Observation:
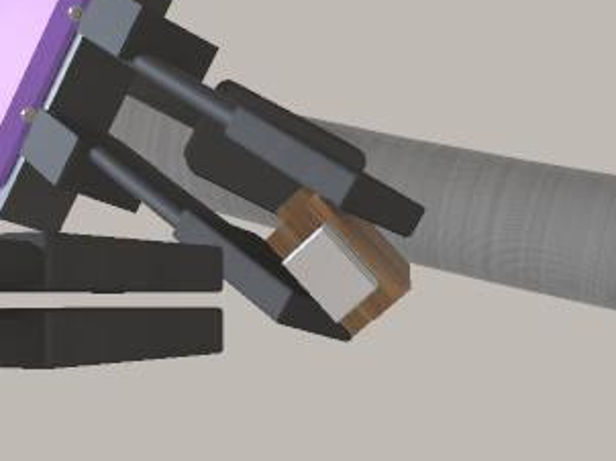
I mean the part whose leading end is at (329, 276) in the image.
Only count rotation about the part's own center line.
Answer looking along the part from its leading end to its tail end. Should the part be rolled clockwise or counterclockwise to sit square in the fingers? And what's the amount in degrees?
18.8° counterclockwise
